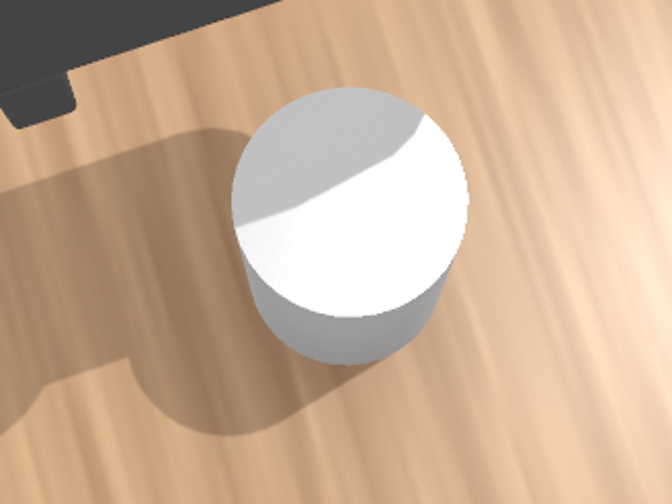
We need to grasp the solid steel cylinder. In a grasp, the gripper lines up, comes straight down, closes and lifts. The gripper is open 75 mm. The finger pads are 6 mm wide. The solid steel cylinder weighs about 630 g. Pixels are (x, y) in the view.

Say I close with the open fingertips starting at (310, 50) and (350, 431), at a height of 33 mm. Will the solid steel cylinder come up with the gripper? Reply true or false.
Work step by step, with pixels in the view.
Way in: clear.
The fingers overlap it by 28 mm from their tips.
Width at the pads: 40 mm
Once gripped, the pads press on it head-on.
Weight: about 630 g
Center of mass: (347, 237), 3 mm horizontally from the middle of where it's gripped
The pads can hold that.
Answer: true
